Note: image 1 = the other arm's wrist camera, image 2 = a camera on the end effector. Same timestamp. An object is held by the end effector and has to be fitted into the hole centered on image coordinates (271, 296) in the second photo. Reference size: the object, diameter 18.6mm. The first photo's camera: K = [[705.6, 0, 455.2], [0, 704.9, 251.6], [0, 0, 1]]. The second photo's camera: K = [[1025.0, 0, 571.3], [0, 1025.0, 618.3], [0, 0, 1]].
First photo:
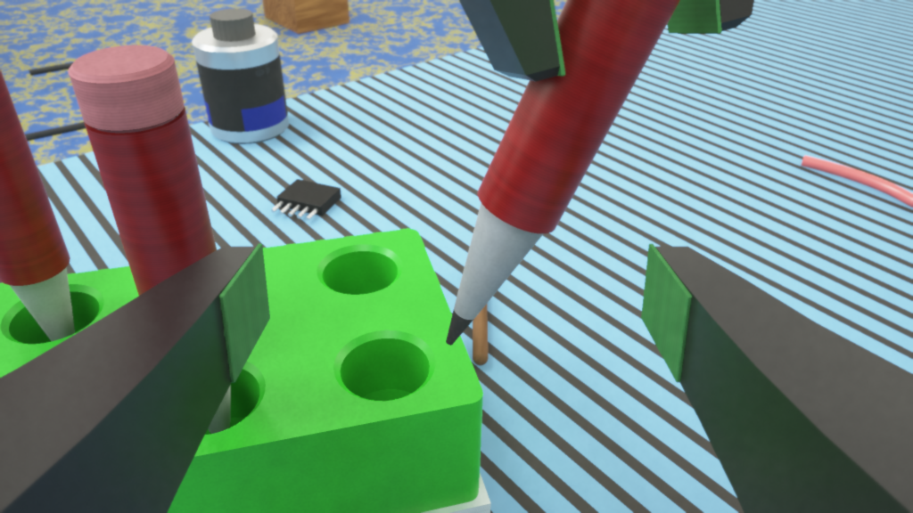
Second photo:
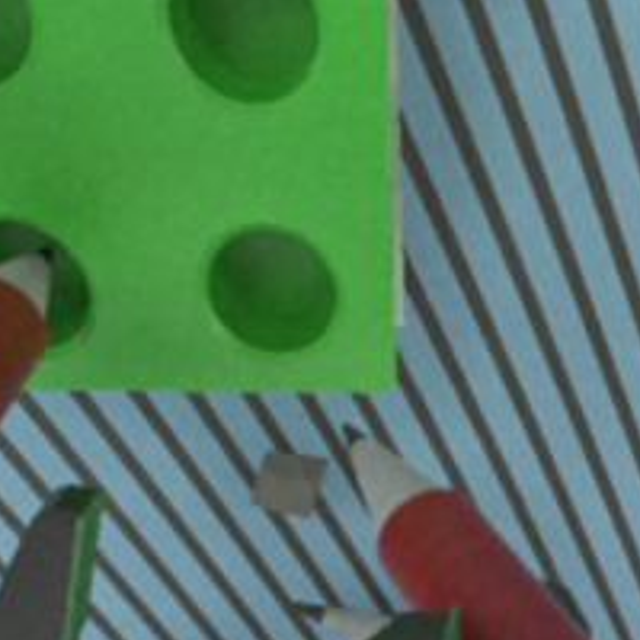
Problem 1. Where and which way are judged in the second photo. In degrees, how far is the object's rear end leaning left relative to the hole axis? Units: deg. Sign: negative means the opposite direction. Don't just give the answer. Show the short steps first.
Leading end at [345, 426]
50 mm back along its center line: [456, 573]
If it were straight, that would be at [335, 579]
The difference has a component of 120.5 px right
At about 6.52 px/mm, that's 120.5 / 6.52 = 18.5 mm
Its rear end leans asin(18.5 / 50) = 22° that way, so its leading end points left
So: -22

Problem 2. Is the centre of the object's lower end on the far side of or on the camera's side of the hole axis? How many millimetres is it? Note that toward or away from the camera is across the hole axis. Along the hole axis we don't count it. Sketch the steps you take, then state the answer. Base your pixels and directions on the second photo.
The second photo: leading end at [345, 426], hole at [271, 296]
The first photo: leading end at [449, 342], hole at [384, 363]
Let g be the gap along the axis, d the offset away from the second photo's camera, and s the offset to the right in the second photo
s ≈ 17.0 mm
In the second photo it looks 18.7 mm out along the axis: 0.37 g + 0.93 d - 0.1 s = 18.7
In the first photo it looks 3.7 mm out along the axis: 0.72 g - 0.69 d - 0.06 s = 3.7
Solving: g = 20.0 mm, d = 14.0 mm
So: 14.0 mm to the far side

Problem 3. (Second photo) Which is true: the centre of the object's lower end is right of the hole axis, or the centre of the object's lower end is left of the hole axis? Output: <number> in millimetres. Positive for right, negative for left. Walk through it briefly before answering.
Leading end at [345, 426], hole at [271, 296]
Gap along the axis ≈ 19.9 mm
Pushed straight in, it lands at [349, 381]
Its miss has a component of 89.2 px right
Scale that way ≈ 5.26 px/mm
Offset = 89.2 / 5.26 = 17.0 mm
So: 17.0

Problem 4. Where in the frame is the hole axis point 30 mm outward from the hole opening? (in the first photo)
[378, 275]

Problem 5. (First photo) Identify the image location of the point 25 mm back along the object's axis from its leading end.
[490, 261]

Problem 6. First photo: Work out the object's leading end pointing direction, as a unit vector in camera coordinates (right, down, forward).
[-0.37, 0.80, 0.48]

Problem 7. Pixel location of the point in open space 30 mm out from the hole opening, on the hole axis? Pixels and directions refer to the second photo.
[255, 360]

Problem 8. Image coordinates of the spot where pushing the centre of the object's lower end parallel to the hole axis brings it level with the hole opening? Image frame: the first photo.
[449, 400]

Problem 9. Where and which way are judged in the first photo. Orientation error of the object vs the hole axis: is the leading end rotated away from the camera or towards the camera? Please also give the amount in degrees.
2° towards

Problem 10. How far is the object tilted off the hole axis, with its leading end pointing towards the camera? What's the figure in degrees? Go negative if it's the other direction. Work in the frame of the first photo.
2
